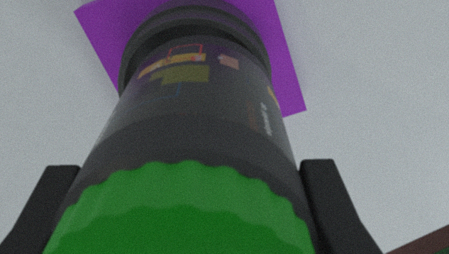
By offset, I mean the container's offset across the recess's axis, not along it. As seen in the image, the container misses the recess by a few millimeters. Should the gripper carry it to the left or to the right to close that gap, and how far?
To the left, 3.8 mm

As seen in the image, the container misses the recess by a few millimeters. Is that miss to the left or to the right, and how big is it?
To the right, 3.8 mm

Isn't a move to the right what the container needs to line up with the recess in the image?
No
